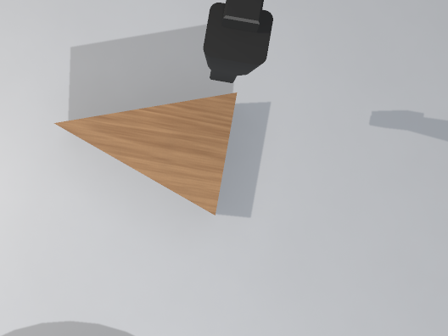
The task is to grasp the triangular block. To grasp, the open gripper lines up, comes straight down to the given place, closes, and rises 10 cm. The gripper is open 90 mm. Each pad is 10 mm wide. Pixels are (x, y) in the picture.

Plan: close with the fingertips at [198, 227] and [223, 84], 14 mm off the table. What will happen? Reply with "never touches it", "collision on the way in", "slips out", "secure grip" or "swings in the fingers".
secure grip
